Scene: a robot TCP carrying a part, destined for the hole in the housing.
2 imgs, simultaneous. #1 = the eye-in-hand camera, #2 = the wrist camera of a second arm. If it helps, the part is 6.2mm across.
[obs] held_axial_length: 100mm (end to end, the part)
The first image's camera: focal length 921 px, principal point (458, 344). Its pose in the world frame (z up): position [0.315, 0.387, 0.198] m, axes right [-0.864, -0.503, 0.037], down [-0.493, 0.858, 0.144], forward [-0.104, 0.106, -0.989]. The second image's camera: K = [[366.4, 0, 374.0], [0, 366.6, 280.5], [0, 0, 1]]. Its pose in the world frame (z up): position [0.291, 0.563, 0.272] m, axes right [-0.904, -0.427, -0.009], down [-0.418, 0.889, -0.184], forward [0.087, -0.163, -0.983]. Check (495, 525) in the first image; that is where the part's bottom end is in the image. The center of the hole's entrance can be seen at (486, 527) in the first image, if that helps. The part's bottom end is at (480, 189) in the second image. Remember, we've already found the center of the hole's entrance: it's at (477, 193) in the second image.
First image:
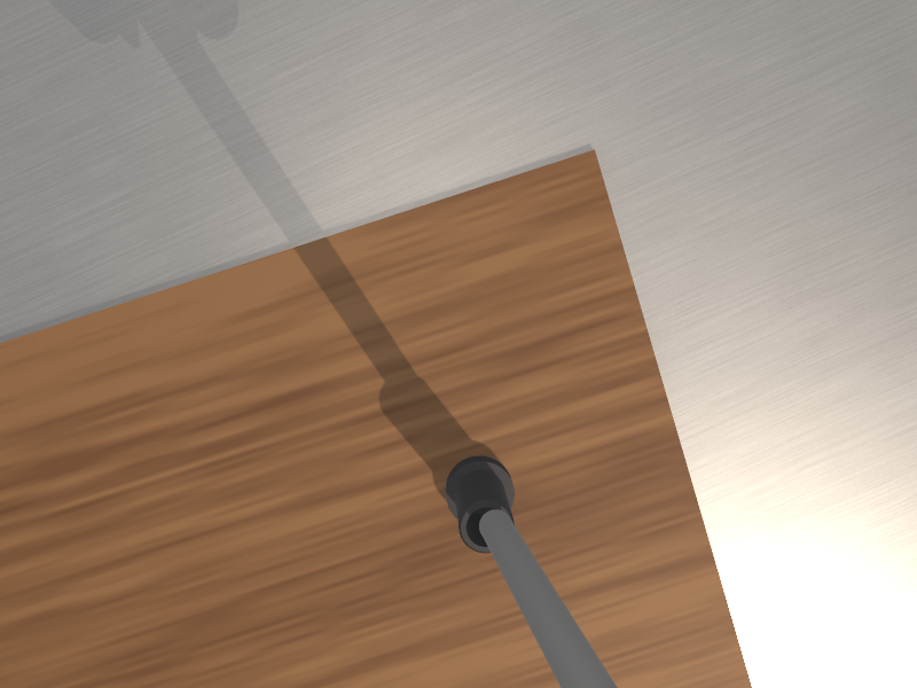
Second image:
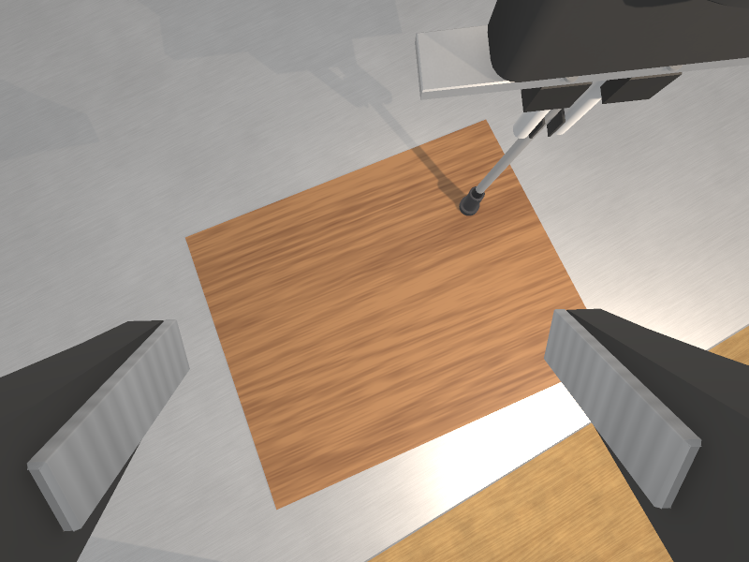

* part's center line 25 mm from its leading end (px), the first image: (524, 576)
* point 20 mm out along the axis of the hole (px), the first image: (494, 566)
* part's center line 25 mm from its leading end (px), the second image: (495, 172)
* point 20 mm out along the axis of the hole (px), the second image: (485, 180)
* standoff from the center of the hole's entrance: 3.0 mm
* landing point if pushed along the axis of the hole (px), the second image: (478, 191)
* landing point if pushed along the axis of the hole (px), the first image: (493, 519)
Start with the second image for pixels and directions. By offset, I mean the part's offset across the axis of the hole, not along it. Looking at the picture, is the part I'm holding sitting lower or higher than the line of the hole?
higher
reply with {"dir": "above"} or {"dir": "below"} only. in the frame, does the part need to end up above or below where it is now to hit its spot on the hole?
{"dir": "below"}
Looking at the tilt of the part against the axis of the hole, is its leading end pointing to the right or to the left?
left
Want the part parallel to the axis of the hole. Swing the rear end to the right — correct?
no
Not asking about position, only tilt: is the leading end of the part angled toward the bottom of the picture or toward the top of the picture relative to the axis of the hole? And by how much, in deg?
down, 0.4°
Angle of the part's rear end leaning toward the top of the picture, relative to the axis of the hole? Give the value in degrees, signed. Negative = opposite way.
0.4
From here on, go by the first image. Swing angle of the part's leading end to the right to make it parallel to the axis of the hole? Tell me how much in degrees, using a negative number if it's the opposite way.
6.7
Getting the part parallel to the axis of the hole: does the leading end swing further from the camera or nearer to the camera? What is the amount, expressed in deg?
further, 1.6°
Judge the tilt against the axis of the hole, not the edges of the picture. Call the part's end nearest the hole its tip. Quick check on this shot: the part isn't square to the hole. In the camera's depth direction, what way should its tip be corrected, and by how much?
Away from the camera, 1.6°
